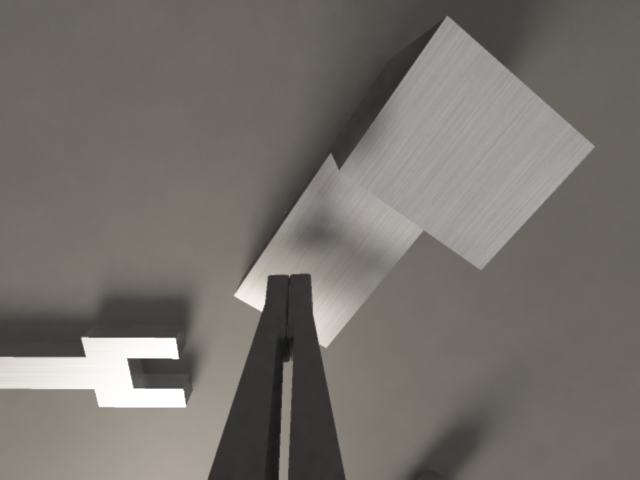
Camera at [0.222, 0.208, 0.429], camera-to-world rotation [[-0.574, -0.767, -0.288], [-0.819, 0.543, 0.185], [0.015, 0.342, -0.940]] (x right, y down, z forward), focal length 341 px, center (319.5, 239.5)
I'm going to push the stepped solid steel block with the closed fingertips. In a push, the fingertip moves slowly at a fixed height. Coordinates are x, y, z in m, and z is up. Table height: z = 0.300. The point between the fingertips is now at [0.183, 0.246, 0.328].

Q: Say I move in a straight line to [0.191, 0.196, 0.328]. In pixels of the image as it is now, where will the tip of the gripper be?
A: [407, 183]

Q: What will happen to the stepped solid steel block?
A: It slides along with almost no turn.
